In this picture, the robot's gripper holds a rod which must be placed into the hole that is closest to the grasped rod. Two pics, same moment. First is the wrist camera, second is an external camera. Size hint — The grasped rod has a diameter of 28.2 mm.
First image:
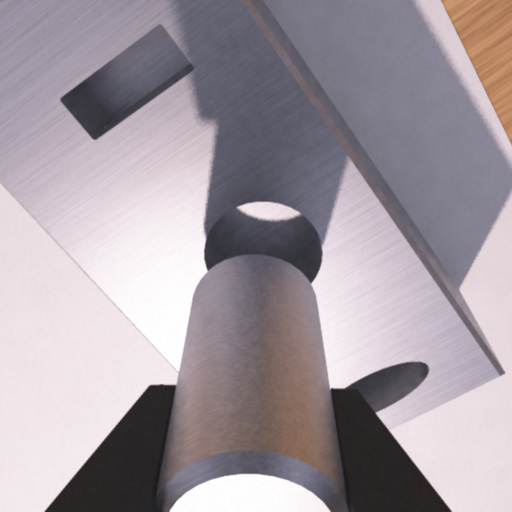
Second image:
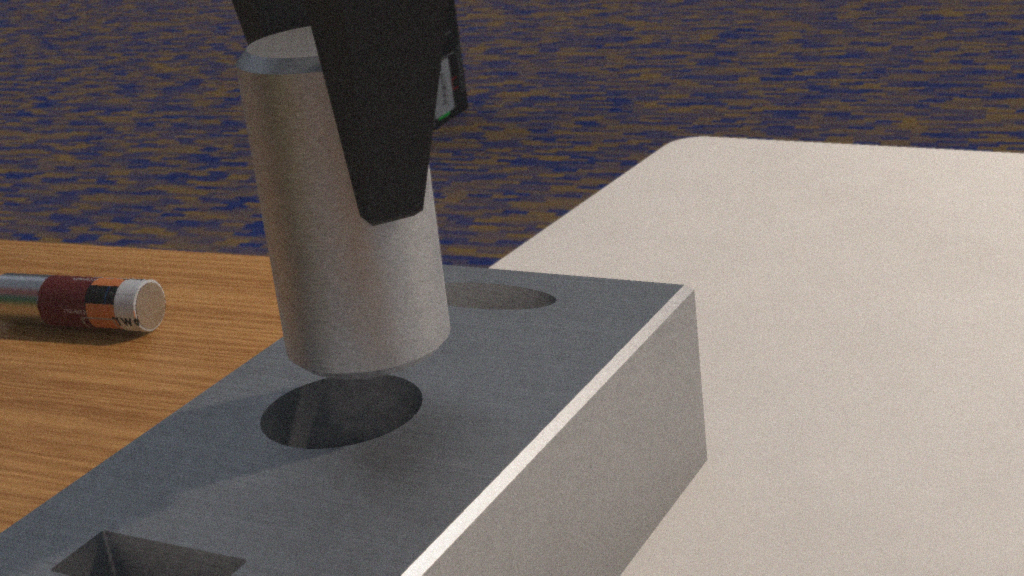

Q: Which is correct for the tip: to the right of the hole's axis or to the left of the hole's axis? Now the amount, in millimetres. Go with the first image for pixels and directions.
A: 2 mm left

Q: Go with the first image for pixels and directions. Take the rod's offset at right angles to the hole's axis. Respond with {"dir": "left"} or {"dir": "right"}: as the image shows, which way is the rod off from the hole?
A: {"dir": "left"}

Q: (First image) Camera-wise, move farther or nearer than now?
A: Nearer

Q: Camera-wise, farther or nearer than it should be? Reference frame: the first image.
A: Farther

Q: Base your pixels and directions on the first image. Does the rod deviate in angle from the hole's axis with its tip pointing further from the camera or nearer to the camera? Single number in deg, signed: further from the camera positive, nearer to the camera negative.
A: -1
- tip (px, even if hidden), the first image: [254, 303]
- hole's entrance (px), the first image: [263, 255]
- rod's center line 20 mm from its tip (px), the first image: [253, 366]
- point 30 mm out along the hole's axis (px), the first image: [264, 337]
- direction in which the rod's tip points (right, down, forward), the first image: [0.02, -0.38, 0.92]
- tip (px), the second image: [370, 348]
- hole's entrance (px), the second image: [341, 409]
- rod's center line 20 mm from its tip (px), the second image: [353, 239]
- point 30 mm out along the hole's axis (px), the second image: [312, 247]
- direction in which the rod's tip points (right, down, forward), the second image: [0.10, 0.92, 0.37]
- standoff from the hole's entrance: 10 mm
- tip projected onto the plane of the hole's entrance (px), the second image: [379, 402]
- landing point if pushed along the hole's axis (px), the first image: [254, 277]

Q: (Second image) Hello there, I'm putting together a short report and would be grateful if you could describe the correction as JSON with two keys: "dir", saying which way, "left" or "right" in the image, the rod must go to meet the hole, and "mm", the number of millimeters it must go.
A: {"dir": "left", "mm": 7}
